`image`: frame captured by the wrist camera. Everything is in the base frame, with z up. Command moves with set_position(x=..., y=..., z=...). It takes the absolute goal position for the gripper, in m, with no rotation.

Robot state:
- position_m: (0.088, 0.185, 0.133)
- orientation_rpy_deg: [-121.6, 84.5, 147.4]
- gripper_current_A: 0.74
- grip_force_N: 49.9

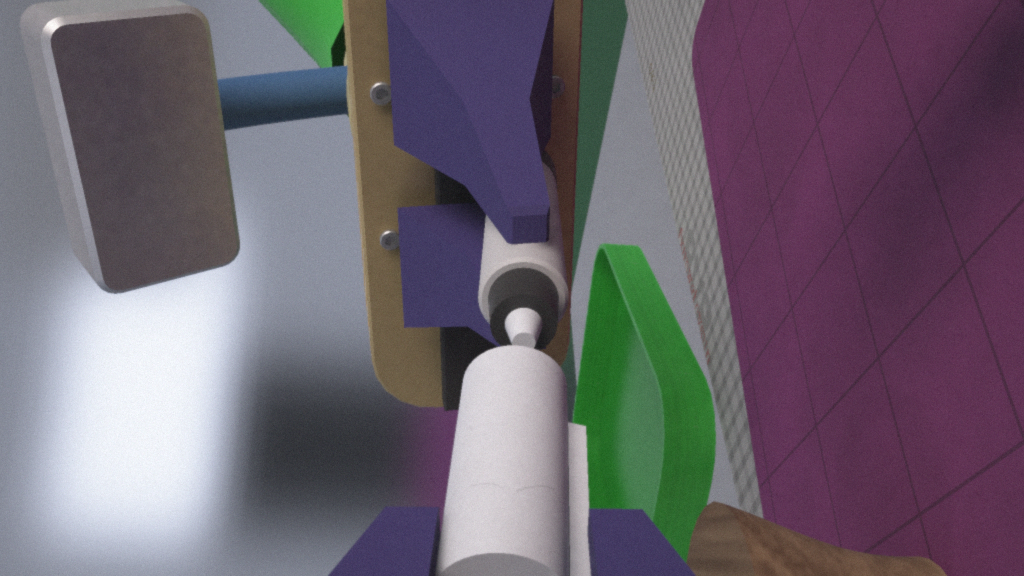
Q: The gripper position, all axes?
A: (0.088, 0.185, 0.133)
